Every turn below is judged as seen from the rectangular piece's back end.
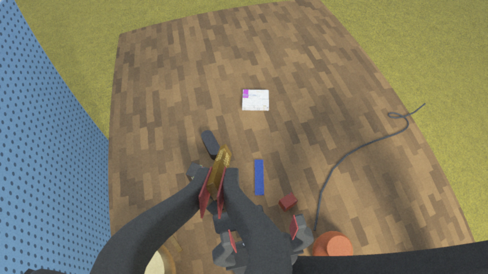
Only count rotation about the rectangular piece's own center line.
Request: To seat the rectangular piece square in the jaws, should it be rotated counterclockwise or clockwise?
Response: clockwise
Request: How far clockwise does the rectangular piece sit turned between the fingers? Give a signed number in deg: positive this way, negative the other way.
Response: -28
